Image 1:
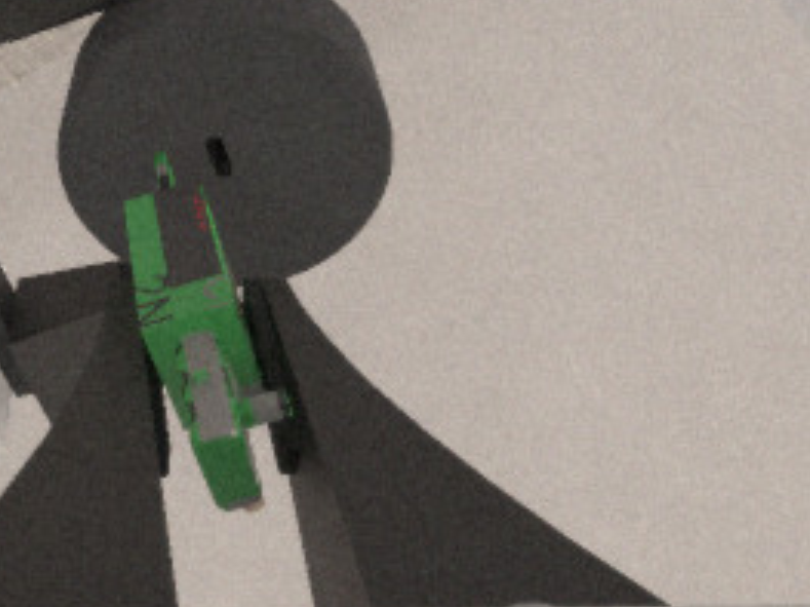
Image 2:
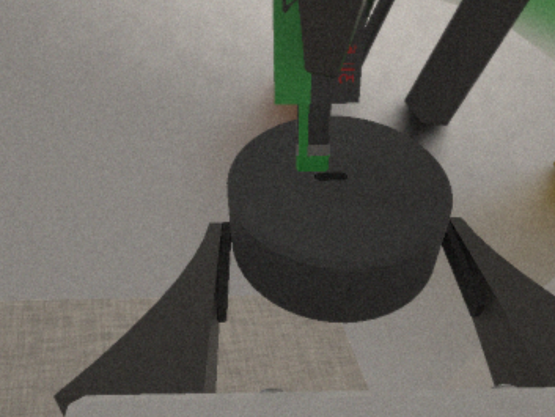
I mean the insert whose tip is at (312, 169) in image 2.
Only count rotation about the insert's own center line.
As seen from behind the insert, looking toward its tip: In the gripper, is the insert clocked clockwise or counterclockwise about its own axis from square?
counterclockwise
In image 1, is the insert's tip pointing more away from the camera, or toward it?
away
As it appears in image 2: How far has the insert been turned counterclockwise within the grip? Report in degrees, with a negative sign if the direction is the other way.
20
